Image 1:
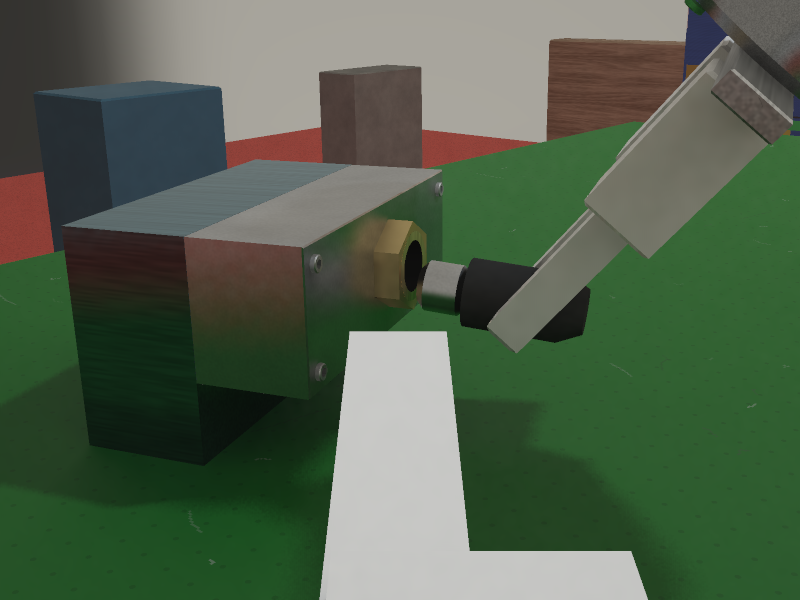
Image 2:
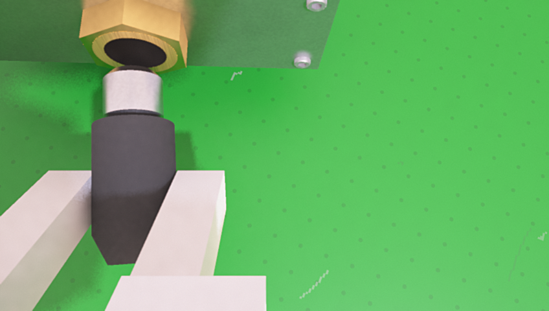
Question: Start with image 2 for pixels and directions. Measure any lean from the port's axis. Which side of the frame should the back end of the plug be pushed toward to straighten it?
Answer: Left

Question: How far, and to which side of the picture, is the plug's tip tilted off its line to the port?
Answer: 6° to the left

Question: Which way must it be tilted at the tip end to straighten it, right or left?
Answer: right

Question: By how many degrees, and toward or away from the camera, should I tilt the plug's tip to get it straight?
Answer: 4 degrees, away from the camera.

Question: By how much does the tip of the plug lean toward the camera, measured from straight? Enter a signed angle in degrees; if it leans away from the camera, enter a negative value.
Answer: 4°

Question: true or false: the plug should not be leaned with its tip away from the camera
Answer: false

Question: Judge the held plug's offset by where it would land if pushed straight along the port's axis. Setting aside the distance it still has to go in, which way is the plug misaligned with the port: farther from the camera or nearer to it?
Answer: Farther

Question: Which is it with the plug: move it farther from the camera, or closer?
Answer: Move it closer to the camera, 5.0 mm.

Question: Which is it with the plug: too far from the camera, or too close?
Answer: Too far from the camera, 5.0 mm.
